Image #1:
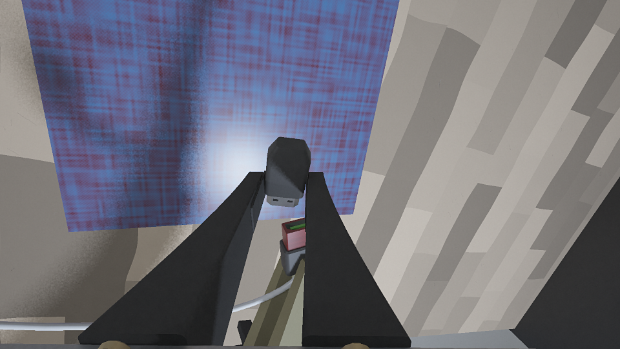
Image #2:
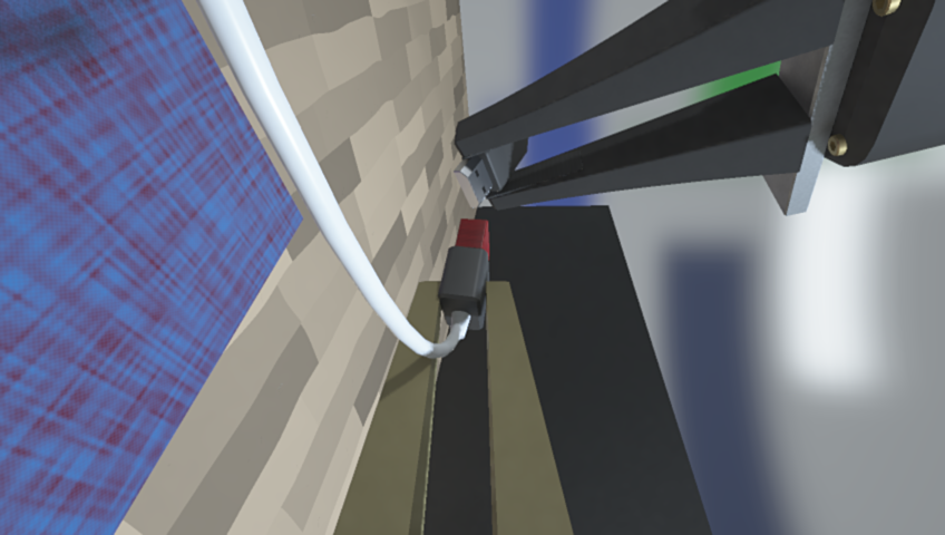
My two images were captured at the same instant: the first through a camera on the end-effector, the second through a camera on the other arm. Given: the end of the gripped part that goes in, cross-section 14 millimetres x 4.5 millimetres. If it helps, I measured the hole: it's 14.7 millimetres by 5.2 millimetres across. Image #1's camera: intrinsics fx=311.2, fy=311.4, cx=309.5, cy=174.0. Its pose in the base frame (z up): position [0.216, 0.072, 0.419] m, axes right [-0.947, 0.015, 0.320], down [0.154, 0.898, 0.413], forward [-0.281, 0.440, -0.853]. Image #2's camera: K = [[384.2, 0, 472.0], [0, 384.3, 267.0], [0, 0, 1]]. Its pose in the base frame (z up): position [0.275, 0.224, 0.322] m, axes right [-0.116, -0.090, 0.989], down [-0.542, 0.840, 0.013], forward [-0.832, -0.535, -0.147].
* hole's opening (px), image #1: (301, 223)
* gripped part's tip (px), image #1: (282, 202)
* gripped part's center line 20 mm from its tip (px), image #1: (286, 172)
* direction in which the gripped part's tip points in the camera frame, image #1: [-0.15, 0.66, 0.73]
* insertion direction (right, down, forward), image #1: [0.01, 0.86, 0.50]
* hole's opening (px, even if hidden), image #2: (475, 237)
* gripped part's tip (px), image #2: (467, 190)
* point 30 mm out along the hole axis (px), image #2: (489, 165)
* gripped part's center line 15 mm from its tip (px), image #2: (490, 160)
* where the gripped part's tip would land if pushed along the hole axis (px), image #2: (461, 220)
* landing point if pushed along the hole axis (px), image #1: (283, 223)
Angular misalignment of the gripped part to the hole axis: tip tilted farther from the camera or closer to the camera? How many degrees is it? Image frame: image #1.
18 degrees farther
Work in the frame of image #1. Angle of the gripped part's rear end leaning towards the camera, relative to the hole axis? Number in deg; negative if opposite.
18
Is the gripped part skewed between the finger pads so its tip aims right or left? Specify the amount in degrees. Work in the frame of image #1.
9 degrees left
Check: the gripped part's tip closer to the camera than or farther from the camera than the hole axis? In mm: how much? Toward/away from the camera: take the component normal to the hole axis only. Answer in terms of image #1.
1 mm farther
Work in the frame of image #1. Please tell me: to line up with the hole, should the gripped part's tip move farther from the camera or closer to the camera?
closer
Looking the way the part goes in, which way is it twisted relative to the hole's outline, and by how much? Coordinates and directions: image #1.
Clockwise, 21°
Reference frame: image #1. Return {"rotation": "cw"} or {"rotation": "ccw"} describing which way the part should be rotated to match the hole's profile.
{"rotation": "ccw"}
